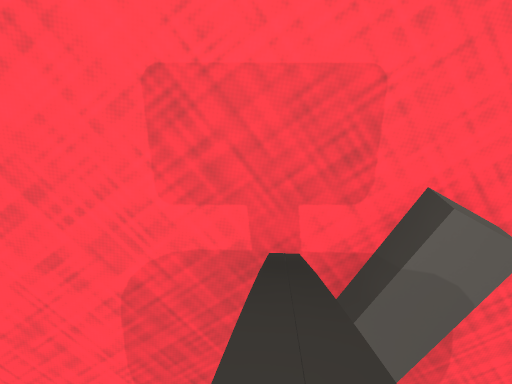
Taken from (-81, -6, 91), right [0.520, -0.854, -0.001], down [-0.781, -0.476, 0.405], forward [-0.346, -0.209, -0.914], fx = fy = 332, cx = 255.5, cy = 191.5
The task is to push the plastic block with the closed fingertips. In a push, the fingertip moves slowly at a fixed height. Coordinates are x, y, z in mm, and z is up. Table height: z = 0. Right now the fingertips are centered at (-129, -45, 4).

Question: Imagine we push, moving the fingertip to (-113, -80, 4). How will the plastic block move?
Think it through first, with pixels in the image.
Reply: The push goes from (283, 258) to (404, 269).
In the image, it goes mostly right.
The center of mass is at (406, 296). Projected to the push's height, it's at (403, 290).
The push's line passes above the center of mass.
Pushing right, above the center of mass, turns it clockwise.
Answer: It slides, and turns clockwise by about 25° (seen from above).

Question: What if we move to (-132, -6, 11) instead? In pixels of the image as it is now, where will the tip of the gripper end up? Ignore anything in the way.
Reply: (158, 218)
